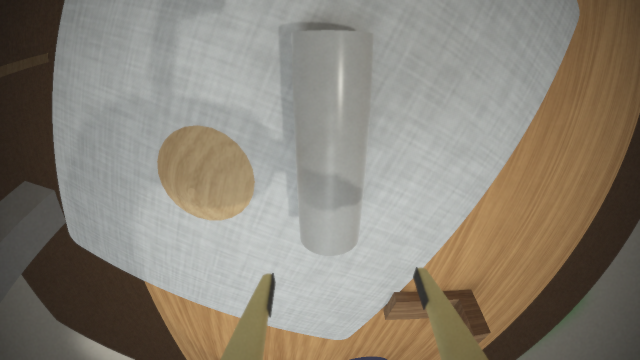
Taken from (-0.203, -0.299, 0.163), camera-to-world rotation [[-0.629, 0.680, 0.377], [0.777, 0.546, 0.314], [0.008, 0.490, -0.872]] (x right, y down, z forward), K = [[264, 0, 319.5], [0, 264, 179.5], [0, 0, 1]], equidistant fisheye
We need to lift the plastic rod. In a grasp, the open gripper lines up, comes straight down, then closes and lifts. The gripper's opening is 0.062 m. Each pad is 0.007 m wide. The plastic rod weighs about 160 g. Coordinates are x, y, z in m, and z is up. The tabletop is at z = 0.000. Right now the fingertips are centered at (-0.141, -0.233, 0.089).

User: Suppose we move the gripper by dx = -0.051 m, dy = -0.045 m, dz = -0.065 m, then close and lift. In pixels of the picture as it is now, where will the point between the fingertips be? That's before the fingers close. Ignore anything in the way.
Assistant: (335, 85)

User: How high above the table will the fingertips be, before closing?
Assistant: 0.024 m

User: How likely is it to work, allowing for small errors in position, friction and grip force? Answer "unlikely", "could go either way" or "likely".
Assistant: likely
